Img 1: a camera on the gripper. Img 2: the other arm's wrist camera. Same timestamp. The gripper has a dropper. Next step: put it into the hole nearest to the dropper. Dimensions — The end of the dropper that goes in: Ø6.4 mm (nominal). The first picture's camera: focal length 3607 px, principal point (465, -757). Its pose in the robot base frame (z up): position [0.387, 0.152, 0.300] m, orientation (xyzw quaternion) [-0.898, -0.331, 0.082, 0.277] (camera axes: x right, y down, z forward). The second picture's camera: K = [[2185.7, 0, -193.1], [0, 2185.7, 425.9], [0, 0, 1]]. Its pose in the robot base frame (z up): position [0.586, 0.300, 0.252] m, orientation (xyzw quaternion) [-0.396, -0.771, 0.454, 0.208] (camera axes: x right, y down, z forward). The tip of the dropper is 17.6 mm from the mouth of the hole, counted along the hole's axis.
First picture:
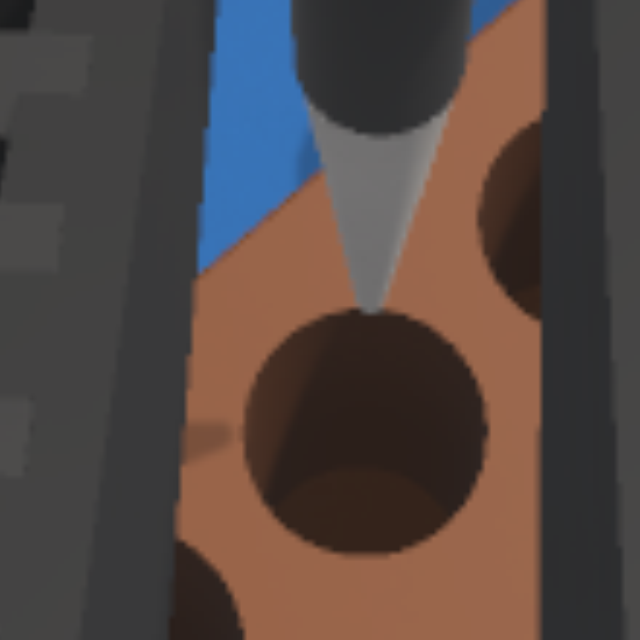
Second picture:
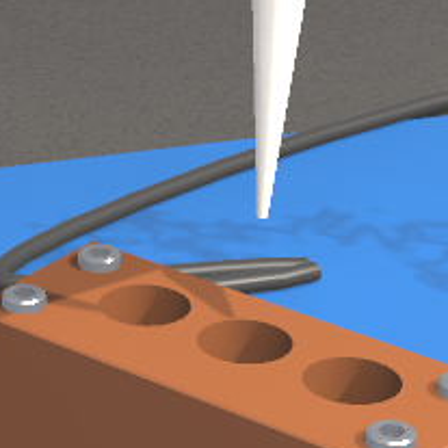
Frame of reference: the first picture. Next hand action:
It's lined up and straight, so guide it straight in.

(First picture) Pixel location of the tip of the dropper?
(370, 299)

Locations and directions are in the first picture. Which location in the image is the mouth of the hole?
(365, 430)

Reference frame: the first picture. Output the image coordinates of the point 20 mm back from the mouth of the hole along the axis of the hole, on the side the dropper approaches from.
(370, 306)

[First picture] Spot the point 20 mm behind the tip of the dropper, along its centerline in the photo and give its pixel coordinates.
(376, 148)

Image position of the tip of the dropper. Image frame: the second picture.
(262, 216)

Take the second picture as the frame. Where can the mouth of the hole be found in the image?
(244, 341)

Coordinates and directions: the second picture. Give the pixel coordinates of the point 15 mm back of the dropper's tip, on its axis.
(270, 103)

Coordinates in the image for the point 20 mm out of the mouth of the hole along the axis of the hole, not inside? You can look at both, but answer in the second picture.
(254, 198)

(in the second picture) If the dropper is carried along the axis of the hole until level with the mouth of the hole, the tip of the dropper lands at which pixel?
(253, 340)

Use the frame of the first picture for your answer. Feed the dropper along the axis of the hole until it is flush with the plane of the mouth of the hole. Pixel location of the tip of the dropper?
(365, 408)
